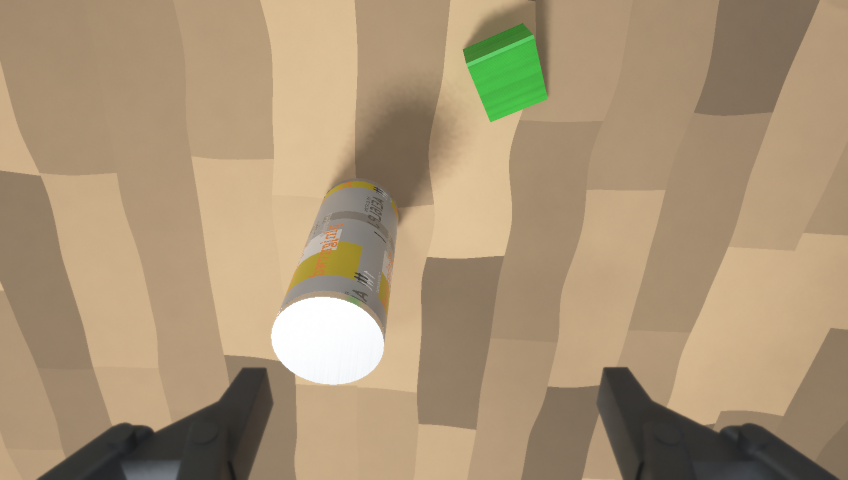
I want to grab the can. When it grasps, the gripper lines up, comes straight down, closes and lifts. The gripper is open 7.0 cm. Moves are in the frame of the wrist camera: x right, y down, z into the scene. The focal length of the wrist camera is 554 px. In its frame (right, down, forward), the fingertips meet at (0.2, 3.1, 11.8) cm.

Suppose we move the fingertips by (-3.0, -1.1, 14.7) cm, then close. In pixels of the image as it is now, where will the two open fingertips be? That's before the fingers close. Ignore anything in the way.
(293, 281) and (439, 281)

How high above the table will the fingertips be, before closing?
11.7 cm

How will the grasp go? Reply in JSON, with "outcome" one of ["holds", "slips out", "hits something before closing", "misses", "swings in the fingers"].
{"outcome": "hits something before closing"}
